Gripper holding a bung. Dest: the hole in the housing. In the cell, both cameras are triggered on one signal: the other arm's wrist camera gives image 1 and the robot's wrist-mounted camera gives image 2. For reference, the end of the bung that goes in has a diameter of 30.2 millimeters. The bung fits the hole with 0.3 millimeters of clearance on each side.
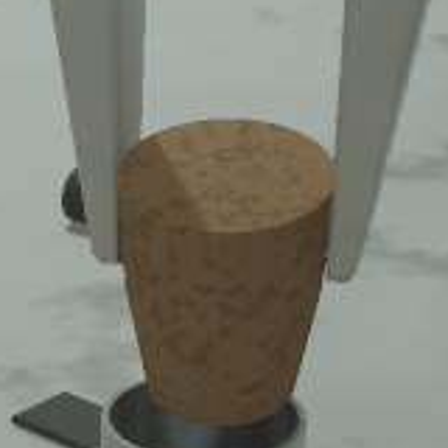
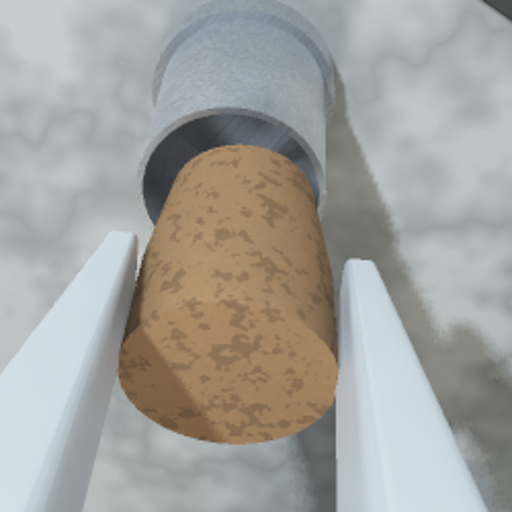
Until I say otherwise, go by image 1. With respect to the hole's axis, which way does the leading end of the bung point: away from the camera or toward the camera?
Away
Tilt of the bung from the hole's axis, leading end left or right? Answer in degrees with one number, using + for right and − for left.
1
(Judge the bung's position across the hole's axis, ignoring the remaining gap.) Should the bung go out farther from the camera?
No
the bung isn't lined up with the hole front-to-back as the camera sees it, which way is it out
back, away from the camera
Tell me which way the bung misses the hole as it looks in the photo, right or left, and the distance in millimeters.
Right, 2.6 millimeters
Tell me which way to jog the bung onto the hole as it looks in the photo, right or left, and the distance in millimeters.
Left, 2.6 millimeters
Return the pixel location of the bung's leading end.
(220, 380)
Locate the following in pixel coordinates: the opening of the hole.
(203, 415)
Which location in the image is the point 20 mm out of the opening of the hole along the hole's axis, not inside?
(207, 300)
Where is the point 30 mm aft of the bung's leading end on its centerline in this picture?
(224, 220)
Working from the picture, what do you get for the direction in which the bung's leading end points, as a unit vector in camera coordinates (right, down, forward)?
[0.08, 0.73, 0.68]
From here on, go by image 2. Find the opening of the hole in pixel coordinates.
(230, 193)
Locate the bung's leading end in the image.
(242, 199)
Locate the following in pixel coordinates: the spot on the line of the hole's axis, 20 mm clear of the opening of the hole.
(222, 256)
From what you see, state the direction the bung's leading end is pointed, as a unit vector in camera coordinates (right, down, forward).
[0.07, -0.66, 0.74]
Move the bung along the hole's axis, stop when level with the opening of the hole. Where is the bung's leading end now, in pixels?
(244, 183)
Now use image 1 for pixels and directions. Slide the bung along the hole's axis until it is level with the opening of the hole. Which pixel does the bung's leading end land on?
(219, 410)
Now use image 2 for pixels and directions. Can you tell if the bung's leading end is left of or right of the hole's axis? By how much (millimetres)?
Right, 2.2 mm
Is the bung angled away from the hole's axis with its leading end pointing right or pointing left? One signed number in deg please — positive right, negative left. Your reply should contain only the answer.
-1
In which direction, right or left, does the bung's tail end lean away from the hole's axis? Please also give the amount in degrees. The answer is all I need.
Right, 1°
